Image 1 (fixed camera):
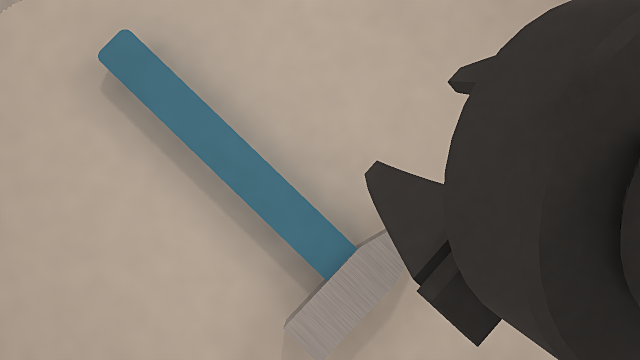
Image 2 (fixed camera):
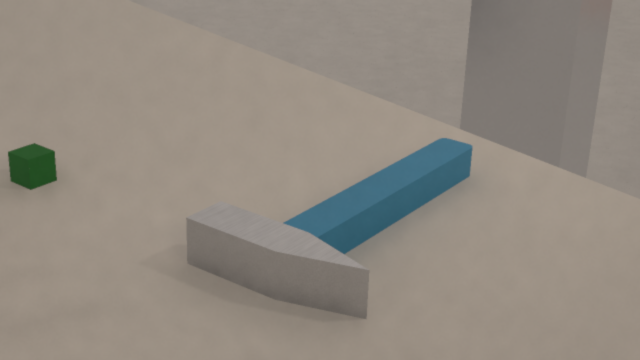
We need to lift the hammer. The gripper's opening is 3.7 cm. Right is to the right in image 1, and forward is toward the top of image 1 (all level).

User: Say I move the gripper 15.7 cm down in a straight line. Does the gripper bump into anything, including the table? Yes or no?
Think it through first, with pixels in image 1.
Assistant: Path of the gripper's tip: (416, 125) to (373, 168)
Height above the table: 17.5 cm to 1.8 cm
Nothing is in the way.
Answer: No
